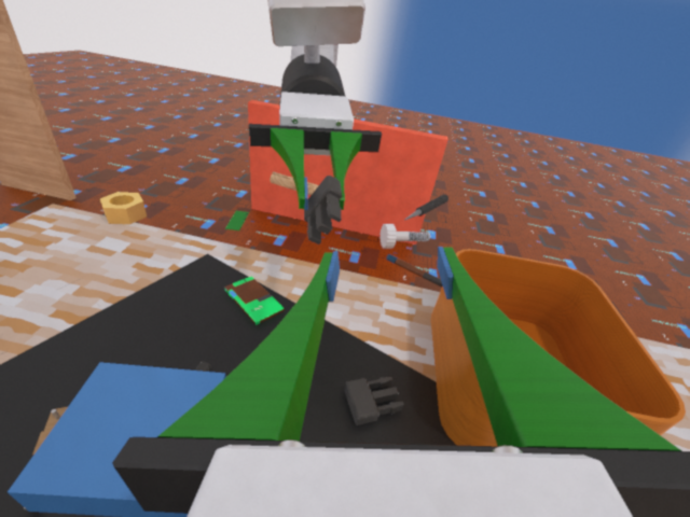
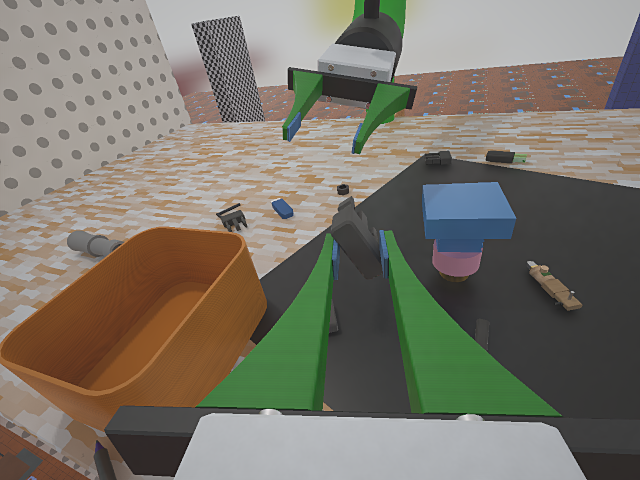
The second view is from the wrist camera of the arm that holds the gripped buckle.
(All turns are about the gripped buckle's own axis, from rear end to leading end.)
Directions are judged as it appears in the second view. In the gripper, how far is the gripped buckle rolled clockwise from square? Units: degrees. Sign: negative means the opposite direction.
-31

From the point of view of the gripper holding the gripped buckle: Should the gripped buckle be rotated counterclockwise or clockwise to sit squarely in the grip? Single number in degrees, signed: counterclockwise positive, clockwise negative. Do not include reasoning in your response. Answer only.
-31

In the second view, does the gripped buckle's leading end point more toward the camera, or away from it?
away

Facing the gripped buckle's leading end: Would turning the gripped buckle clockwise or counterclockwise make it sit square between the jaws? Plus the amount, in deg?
31° counterclockwise

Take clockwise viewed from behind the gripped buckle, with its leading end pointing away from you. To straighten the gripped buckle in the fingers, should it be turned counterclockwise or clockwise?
clockwise
